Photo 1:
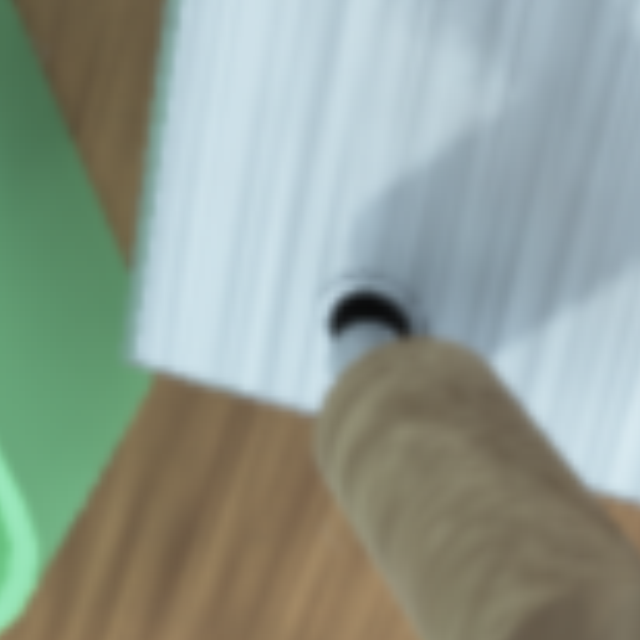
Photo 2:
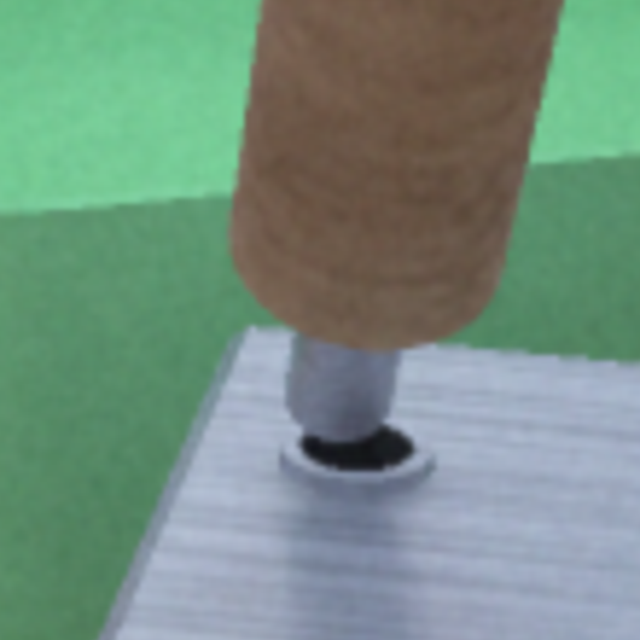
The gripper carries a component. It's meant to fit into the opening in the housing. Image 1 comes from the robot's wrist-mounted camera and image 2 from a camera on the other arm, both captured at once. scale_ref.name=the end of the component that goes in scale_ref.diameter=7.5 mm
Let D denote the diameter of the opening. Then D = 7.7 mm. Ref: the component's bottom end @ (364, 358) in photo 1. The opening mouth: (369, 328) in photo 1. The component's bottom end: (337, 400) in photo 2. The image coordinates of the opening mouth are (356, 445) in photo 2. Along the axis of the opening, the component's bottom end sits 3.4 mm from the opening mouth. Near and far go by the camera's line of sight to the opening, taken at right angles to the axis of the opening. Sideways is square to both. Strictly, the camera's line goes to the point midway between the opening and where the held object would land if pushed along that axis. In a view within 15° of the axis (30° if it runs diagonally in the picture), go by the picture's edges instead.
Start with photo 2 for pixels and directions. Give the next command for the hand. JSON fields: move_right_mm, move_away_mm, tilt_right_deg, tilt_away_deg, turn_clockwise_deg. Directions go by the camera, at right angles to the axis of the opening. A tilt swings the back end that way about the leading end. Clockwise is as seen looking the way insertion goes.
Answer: {"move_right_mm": 1.5, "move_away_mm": 0.2, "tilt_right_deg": -5, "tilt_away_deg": 26, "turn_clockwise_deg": 0}
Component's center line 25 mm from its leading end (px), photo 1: (444, 473)
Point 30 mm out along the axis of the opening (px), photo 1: (304, 483)
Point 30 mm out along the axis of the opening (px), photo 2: (375, 35)
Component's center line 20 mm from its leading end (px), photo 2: (373, 205)
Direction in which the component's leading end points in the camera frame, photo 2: [-0.11, 0.74, 0.67]
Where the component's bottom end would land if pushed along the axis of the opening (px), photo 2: (335, 446)
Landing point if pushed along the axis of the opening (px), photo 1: (371, 343)

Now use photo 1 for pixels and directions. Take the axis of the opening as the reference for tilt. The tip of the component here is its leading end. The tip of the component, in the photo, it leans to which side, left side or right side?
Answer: left
